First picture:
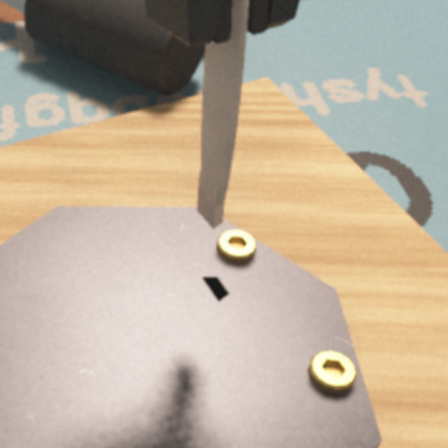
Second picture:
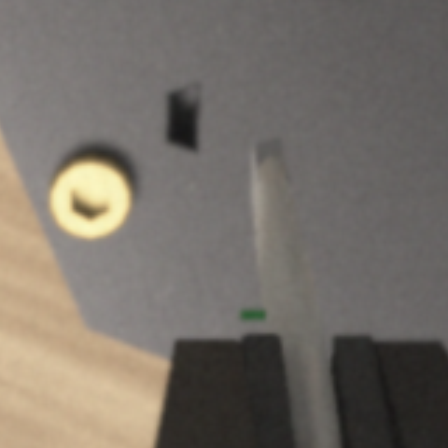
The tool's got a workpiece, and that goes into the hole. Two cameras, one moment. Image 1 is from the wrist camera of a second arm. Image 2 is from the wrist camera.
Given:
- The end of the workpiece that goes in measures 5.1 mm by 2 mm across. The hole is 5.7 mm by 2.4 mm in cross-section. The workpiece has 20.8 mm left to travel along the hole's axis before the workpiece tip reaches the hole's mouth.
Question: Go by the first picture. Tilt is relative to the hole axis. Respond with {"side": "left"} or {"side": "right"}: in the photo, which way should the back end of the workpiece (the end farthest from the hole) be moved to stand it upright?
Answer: {"side": "right"}
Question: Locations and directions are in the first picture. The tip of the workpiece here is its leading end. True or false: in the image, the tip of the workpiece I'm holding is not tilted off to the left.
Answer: True
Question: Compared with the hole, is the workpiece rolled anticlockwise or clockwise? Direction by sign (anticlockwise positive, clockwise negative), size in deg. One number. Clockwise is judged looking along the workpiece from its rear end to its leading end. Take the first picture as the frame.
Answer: 0.0
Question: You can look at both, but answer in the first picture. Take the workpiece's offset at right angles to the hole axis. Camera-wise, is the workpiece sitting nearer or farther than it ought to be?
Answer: nearer
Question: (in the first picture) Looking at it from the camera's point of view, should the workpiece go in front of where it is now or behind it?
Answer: behind
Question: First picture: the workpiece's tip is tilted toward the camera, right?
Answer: yes
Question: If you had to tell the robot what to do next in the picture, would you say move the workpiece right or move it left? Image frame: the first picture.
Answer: I'd say move it right.
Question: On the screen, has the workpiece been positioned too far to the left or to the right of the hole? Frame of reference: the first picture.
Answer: It has been positioned too far to the left.
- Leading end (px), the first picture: (210, 218)
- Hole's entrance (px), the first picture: (216, 287)
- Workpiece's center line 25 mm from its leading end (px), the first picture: (222, 73)
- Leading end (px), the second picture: (265, 168)
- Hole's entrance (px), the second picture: (182, 118)
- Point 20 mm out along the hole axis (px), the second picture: (192, 190)
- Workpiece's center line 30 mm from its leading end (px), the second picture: (301, 373)
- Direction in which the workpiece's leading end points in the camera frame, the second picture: [-0.03, -0.39, 0.92]
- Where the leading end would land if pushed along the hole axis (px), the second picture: (246, 95)
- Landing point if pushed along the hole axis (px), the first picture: (195, 303)
